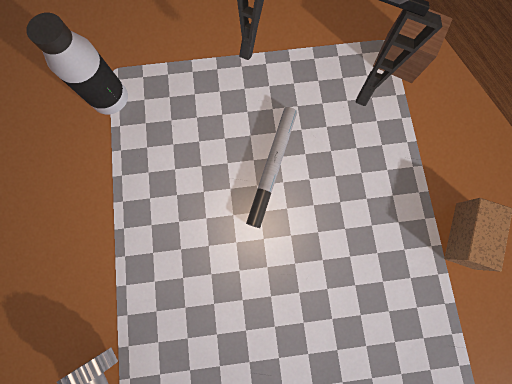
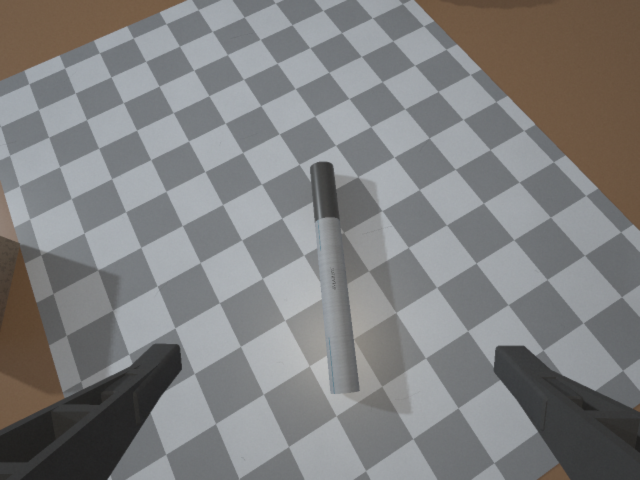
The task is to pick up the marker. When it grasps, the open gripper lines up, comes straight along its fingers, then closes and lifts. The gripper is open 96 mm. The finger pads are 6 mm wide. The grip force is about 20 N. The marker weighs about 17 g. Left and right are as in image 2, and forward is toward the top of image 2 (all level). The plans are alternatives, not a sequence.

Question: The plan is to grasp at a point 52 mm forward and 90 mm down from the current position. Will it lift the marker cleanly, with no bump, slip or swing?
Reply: Yes

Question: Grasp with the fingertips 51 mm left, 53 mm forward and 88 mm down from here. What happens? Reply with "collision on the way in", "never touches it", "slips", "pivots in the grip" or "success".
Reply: collision on the way in

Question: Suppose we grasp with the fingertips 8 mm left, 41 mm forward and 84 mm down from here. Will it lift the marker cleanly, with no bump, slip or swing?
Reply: No.

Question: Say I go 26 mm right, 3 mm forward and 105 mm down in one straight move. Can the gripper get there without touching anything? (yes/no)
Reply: no

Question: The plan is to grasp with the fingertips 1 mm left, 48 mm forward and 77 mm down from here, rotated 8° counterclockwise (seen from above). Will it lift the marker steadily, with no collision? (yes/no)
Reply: no

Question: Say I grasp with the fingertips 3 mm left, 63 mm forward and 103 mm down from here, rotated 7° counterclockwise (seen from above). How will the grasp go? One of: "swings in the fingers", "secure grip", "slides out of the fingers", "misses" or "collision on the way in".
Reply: collision on the way in

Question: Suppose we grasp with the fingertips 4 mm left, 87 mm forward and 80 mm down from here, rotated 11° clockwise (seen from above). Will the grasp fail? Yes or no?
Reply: Yes
